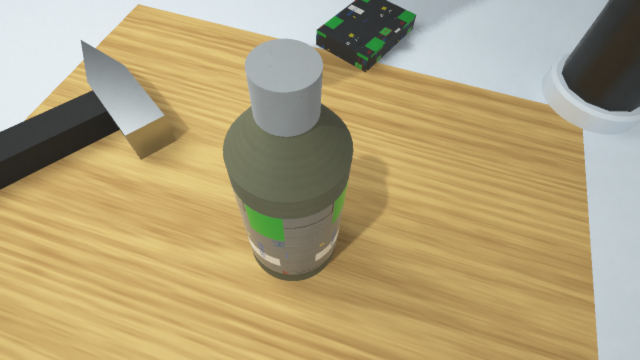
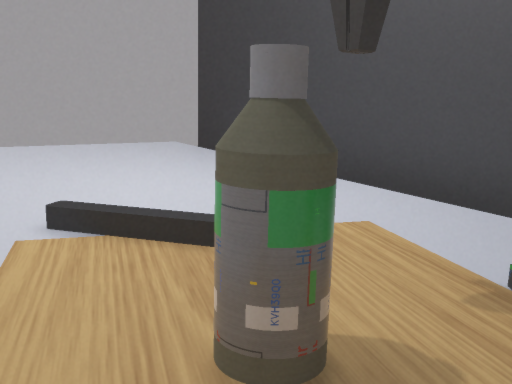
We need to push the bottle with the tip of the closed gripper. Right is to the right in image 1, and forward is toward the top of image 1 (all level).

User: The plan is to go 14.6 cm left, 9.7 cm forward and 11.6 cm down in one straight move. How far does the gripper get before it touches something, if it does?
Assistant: All the way
